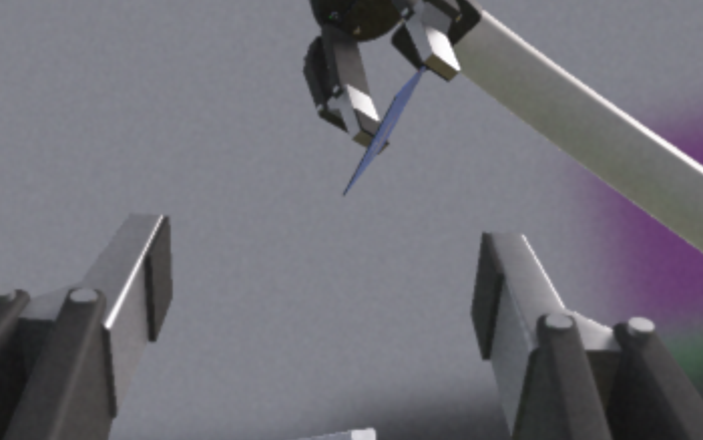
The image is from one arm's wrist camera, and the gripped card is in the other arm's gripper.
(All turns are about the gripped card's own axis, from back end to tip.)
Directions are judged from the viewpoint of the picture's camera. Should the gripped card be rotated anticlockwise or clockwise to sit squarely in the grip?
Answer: Clockwise
